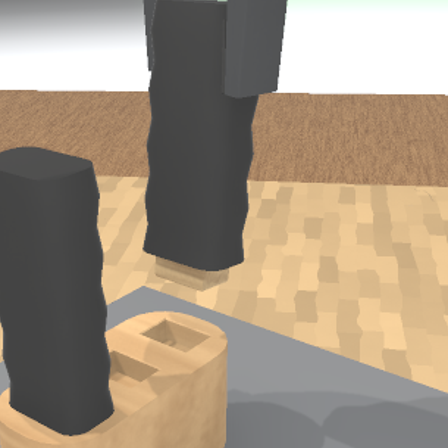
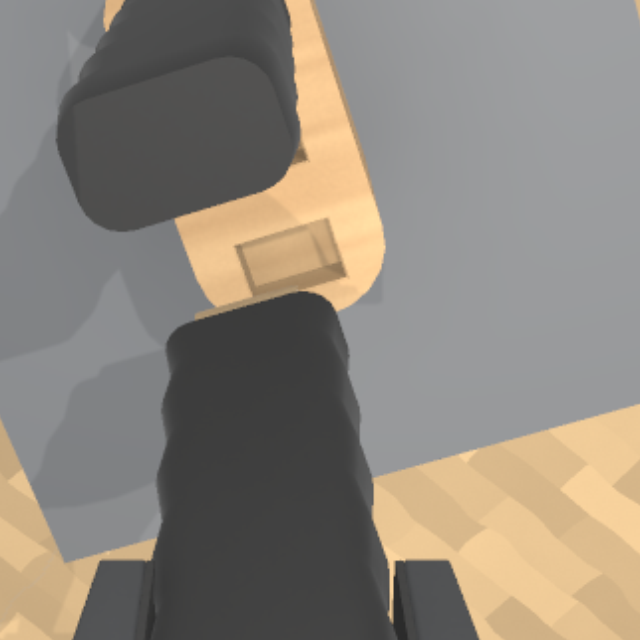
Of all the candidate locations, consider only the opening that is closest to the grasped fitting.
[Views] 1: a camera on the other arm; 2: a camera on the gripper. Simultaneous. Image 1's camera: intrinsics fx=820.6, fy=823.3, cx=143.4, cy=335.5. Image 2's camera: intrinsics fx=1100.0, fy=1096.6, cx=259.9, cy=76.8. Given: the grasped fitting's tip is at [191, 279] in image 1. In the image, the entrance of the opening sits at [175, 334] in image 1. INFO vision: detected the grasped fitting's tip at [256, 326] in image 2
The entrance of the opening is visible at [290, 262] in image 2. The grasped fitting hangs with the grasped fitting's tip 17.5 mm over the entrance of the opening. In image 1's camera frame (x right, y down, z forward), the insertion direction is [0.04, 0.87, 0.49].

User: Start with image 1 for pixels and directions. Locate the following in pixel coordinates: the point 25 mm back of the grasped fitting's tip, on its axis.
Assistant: [197, 177]

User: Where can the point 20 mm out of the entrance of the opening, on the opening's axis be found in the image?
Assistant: [173, 264]

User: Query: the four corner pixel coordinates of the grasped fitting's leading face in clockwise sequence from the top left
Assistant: [156, 276], [181, 267], [226, 281], [201, 291]

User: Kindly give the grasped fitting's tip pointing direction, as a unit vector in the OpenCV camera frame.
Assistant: [-0.04, 0.91, 0.41]

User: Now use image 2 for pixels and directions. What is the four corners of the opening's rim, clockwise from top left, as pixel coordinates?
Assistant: [234, 247], [327, 219], [346, 277], [255, 304]

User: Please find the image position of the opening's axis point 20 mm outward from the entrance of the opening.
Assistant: [293, 324]

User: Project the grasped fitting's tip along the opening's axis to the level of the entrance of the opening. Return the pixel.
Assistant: [257, 272]

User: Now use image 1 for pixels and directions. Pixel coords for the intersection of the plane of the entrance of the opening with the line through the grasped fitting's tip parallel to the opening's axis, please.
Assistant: [191, 341]

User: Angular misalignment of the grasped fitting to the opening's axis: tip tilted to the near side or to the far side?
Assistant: Near side

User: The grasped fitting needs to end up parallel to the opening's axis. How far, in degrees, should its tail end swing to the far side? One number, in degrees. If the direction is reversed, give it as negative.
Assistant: -6

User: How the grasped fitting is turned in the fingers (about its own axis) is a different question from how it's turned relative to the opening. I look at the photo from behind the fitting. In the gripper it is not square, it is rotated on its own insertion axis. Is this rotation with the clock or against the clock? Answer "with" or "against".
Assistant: against

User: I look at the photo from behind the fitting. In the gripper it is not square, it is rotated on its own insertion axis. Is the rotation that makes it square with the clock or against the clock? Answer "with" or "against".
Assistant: with

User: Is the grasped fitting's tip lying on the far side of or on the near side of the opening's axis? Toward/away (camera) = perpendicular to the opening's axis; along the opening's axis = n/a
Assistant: Near side

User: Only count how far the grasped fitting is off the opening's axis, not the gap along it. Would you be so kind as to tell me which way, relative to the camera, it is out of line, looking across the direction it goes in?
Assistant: Toward the camera

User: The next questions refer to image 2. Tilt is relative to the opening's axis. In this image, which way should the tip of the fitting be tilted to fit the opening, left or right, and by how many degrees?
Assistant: Right, 2 degrees

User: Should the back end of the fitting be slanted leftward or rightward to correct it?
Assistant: It should be slanted leftward.
